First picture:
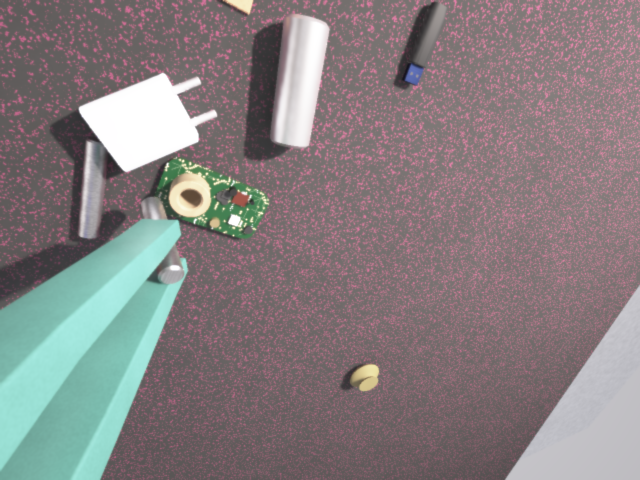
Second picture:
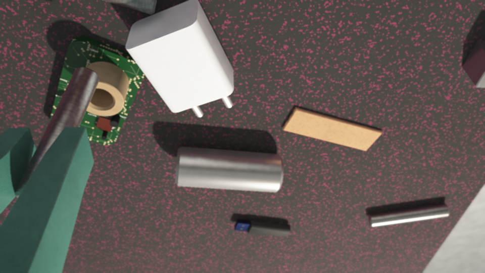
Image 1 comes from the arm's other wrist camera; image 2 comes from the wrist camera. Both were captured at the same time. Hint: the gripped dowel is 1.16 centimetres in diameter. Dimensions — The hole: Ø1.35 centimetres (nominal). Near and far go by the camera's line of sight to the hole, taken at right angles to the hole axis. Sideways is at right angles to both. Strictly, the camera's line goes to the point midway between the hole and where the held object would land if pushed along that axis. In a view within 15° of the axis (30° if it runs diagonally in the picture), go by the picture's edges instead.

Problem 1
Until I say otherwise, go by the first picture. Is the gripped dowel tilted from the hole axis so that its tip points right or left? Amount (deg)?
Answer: left, 14.1°
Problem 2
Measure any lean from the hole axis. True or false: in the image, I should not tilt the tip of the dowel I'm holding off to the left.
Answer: True
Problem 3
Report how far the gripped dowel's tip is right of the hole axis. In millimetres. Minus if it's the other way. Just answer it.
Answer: -21
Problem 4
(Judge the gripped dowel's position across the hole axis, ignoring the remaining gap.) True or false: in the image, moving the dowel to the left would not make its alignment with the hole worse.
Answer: False
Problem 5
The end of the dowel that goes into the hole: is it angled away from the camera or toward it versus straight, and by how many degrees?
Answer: Toward the camera, 6.4°
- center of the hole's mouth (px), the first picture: (190, 199)
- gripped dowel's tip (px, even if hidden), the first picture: (151, 204)
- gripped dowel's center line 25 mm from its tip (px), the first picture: (158, 228)
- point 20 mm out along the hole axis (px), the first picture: (189, 212)
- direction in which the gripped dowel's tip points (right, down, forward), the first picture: [-0.49, -0.60, 0.63]
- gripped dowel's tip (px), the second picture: (88, 74)
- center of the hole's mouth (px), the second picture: (99, 99)
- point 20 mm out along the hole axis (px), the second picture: (91, 126)
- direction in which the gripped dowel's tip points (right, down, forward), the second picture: [0.14, -0.84, 0.52]
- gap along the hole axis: 6 mm
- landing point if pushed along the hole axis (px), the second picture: (91, 66)
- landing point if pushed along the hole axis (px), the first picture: (152, 200)
